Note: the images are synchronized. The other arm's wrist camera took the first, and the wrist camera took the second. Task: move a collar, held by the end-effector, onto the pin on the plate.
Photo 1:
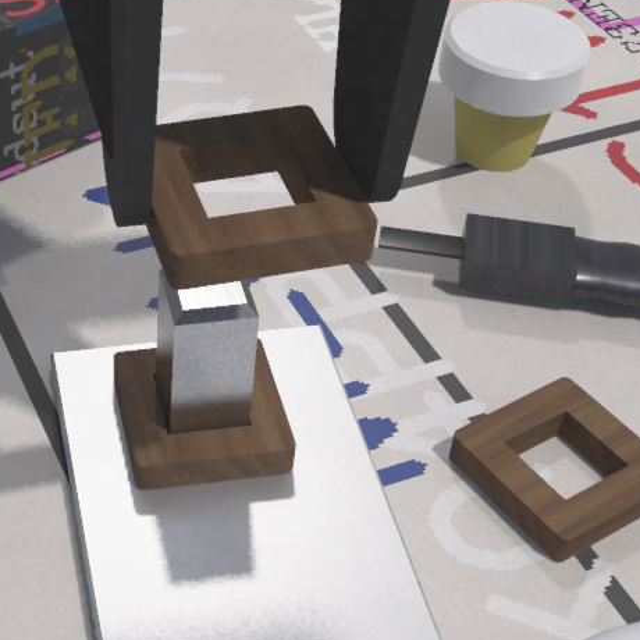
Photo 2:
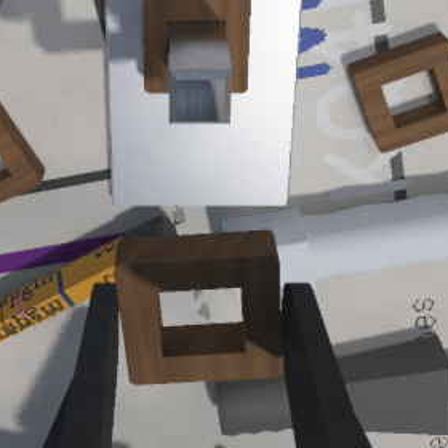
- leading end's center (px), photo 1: (243, 211)
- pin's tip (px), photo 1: (208, 284)
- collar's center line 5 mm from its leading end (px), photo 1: (245, 176)
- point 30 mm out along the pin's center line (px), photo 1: (220, 99)
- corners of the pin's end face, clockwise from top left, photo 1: (171, 267), (233, 261), (247, 303), (183, 309)
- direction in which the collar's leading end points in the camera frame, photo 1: [0.00, 0.75, 0.66]
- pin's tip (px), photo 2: (200, 100)
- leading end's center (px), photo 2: (200, 293)
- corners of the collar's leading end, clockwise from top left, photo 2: (116, 237), (273, 227), (277, 345), (132, 353)
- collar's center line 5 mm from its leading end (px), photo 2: (201, 322)
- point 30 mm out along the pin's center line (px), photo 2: (208, 216)
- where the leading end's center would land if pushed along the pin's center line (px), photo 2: (194, 179)
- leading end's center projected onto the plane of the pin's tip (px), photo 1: (229, 375)
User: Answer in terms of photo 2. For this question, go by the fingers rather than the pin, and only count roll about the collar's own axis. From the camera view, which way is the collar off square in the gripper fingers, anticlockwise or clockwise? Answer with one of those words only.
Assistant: anticlockwise
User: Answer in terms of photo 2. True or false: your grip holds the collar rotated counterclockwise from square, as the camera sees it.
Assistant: True
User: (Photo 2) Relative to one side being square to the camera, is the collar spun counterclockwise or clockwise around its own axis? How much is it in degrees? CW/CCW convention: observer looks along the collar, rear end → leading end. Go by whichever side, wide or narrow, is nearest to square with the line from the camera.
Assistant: counterclockwise, 2 degrees
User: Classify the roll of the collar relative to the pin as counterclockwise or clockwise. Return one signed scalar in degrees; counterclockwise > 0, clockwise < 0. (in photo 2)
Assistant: +4
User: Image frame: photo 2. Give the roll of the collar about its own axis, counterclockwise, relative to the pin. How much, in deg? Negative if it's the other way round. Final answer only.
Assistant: +4
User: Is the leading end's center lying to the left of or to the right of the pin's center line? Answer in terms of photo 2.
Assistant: left
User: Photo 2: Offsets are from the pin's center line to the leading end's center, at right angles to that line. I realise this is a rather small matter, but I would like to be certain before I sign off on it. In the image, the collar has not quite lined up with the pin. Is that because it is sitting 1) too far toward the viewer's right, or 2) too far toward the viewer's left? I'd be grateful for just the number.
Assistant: 2
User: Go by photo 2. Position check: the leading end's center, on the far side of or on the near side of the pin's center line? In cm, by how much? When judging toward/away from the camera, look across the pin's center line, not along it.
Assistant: far side, 1.70 cm
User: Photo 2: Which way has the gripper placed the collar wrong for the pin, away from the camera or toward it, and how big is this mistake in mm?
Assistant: Away from the camera, 17.0 mm.
